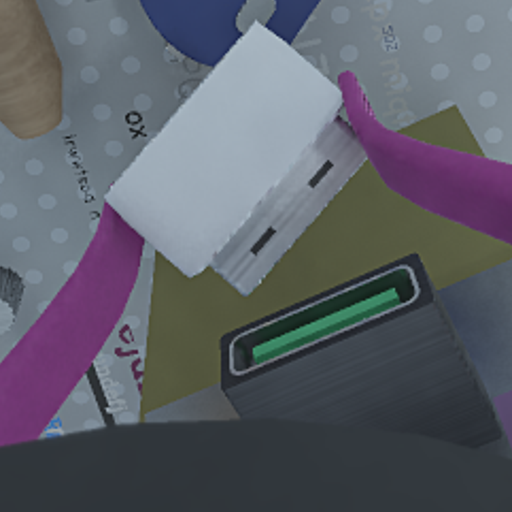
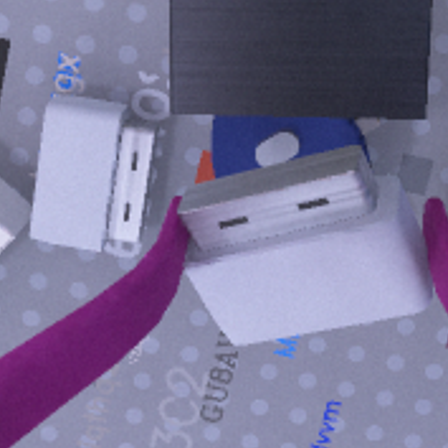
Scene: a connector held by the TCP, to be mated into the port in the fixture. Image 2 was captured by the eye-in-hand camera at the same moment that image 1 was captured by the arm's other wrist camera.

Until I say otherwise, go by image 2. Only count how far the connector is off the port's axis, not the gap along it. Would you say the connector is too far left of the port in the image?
Yes
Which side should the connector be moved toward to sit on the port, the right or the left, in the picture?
right
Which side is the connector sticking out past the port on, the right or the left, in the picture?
left
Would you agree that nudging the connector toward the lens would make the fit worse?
No
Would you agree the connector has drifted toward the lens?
No
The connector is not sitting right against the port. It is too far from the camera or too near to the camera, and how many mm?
Too far from the camera, by 7.2 mm.
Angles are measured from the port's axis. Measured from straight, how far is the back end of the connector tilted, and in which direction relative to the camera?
15°, away from the camera
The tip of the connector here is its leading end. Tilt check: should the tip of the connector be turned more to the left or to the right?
right
